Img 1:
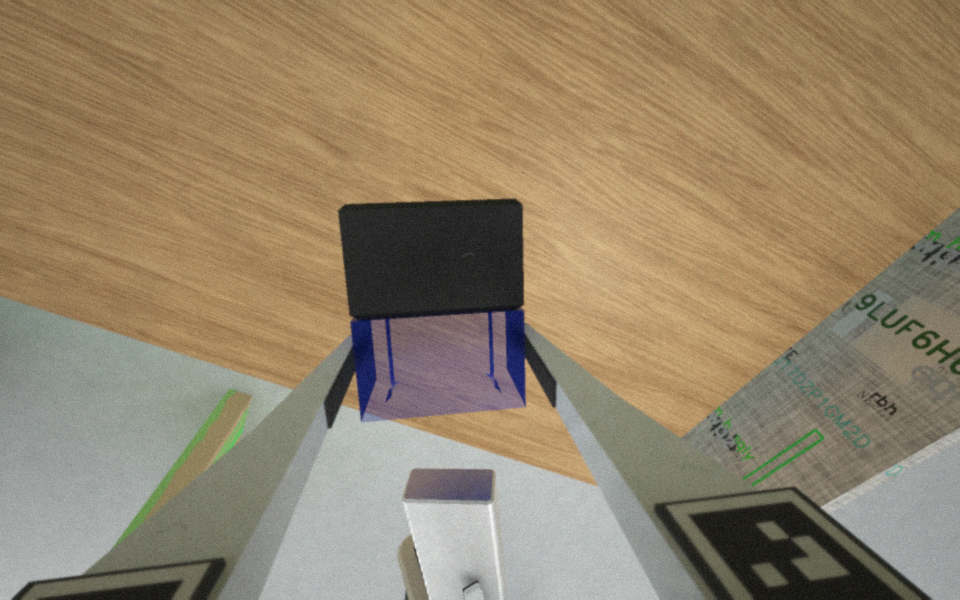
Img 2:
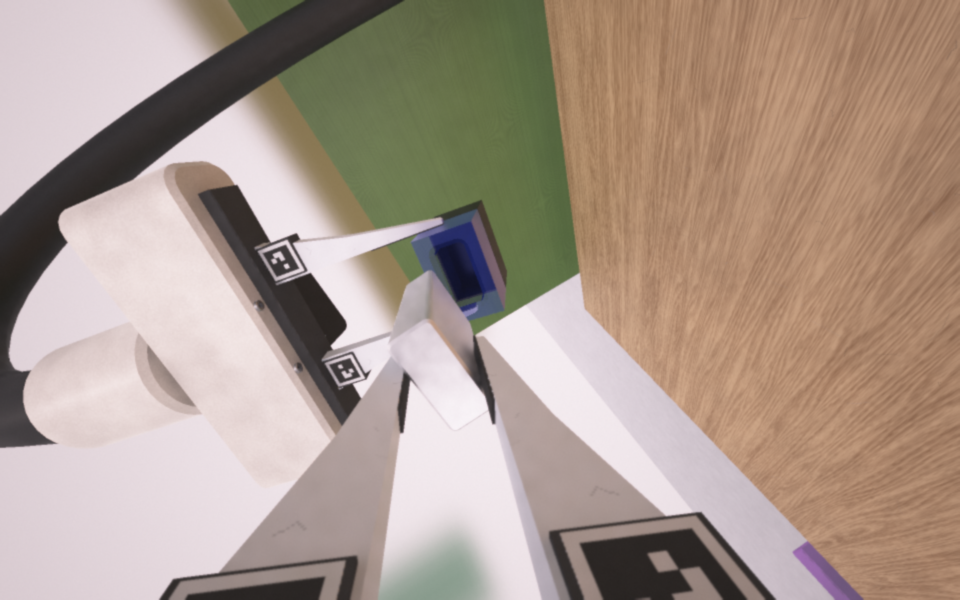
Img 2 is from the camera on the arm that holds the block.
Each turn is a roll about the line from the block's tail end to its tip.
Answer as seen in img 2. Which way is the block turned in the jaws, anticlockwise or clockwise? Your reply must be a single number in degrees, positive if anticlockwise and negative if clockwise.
31
